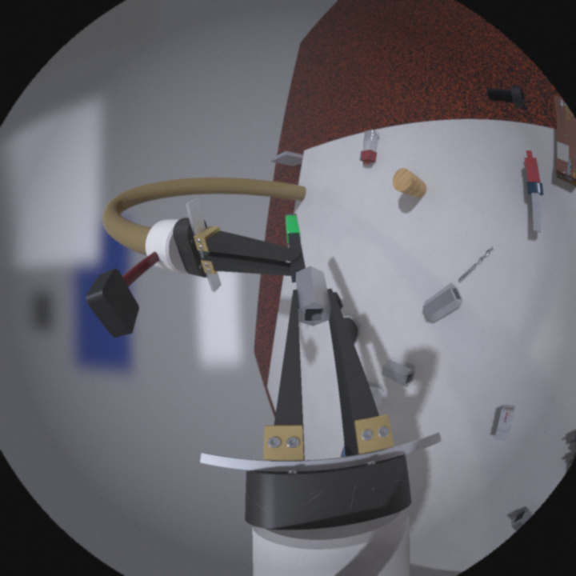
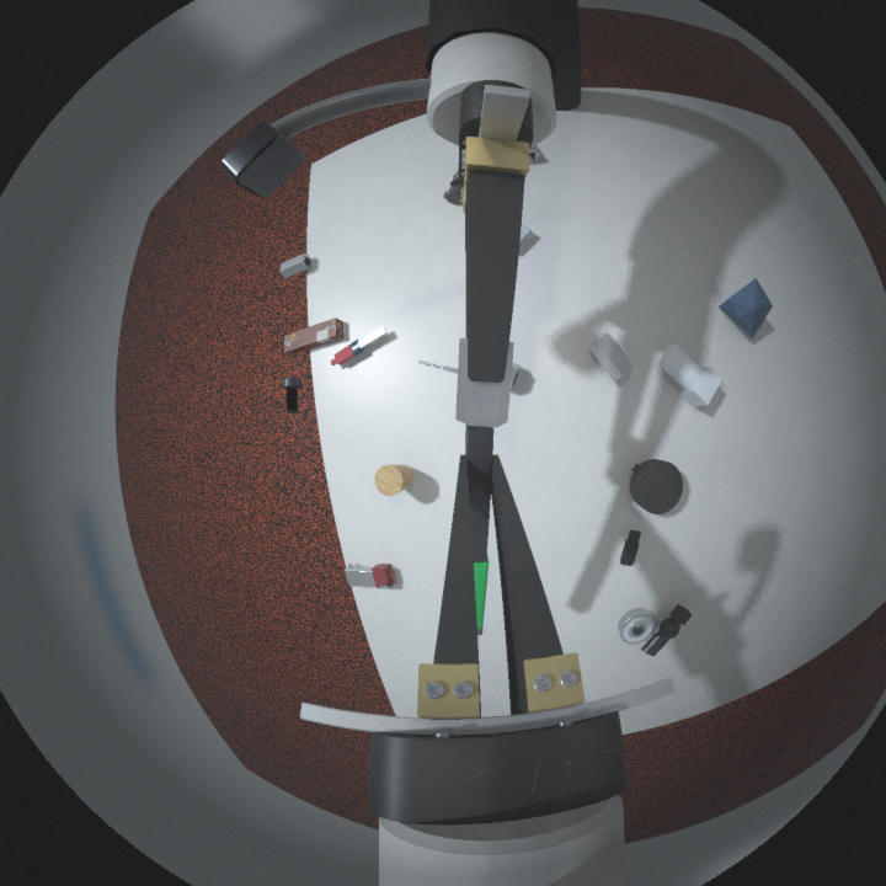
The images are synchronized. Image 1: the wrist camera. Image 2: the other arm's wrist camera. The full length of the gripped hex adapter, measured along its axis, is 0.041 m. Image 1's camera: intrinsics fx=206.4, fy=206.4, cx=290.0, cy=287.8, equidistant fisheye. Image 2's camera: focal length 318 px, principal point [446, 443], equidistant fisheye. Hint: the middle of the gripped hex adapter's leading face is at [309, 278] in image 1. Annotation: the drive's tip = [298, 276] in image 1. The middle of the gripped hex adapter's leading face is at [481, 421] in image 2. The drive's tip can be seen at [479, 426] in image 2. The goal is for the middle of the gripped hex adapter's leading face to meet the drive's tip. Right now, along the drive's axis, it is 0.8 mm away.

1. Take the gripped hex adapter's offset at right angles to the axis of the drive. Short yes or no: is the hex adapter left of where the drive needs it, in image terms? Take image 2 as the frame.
No
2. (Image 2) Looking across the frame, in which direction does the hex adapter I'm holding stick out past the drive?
To the right.
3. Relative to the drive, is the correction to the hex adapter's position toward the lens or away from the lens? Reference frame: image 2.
Toward the lens
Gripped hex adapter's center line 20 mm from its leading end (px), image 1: [311, 294]
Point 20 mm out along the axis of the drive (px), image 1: [300, 291]
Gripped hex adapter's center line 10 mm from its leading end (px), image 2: [483, 401]
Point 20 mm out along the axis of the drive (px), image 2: [480, 385]
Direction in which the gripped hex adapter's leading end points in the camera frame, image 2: [-0.04, 0.95, 0.32]
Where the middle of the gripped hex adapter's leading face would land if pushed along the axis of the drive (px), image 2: [481, 422]
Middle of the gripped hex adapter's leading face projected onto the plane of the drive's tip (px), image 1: [309, 277]
